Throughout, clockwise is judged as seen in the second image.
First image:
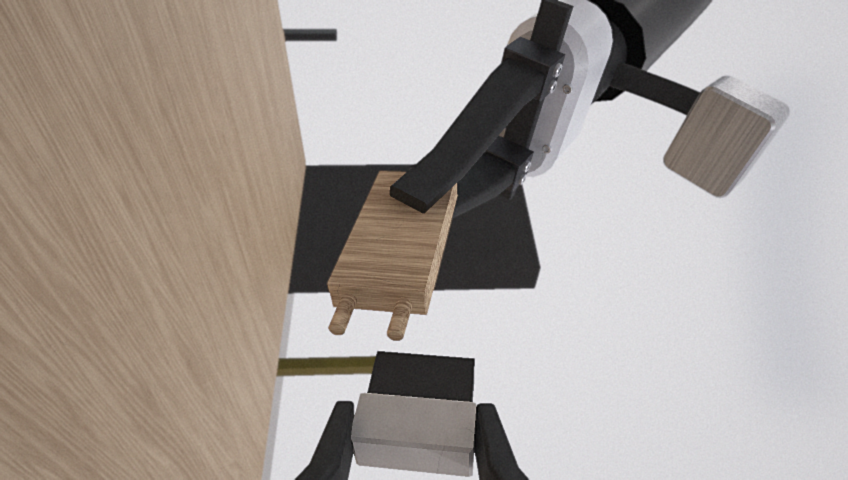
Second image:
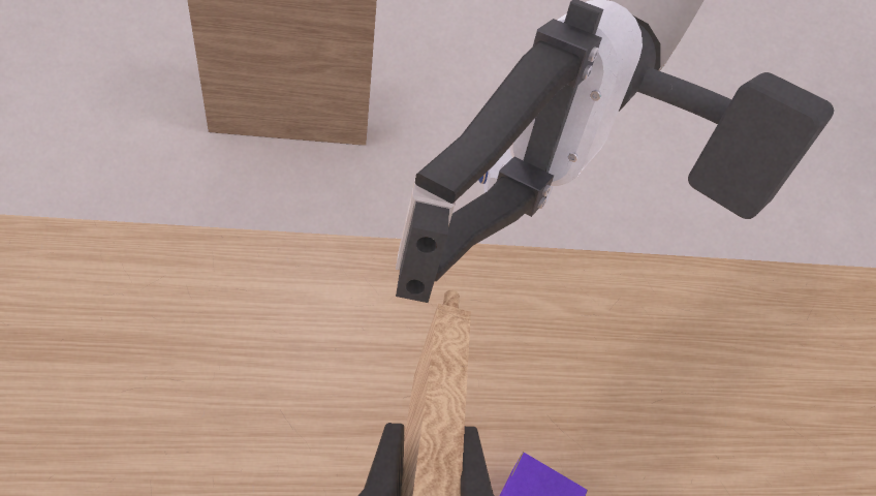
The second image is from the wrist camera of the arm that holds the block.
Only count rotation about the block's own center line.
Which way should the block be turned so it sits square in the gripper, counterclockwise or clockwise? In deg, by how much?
13° counterclockwise
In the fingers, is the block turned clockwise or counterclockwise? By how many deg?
13° clockwise
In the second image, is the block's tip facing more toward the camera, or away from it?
away
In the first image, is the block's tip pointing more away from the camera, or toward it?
toward
